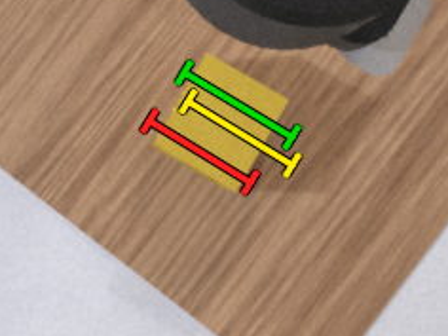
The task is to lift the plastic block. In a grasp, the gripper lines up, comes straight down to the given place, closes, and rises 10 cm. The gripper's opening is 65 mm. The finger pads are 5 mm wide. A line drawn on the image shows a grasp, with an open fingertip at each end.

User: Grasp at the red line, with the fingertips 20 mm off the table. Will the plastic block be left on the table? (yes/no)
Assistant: no
